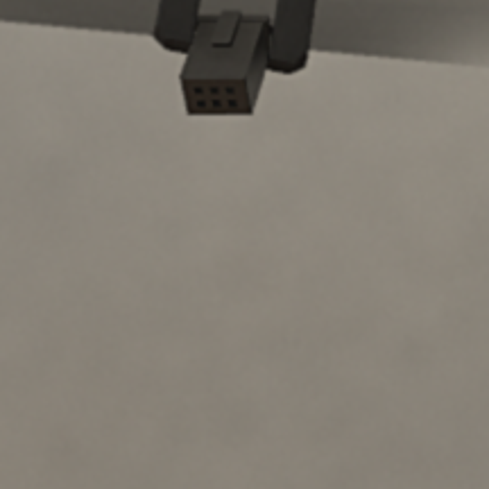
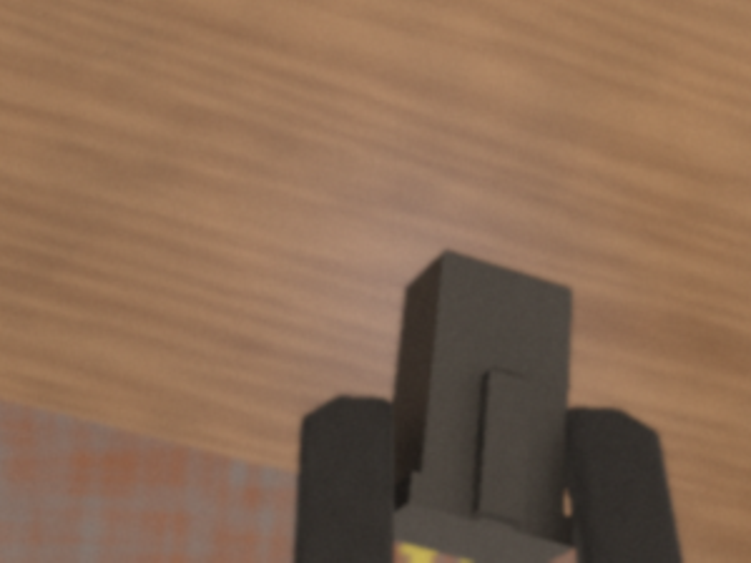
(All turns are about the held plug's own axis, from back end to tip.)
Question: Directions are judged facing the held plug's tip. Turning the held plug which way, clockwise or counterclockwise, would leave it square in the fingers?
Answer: Clockwise
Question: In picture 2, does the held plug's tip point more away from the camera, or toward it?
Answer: Away
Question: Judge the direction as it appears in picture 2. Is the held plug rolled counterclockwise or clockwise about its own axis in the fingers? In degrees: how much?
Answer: Clockwise, 18.6°
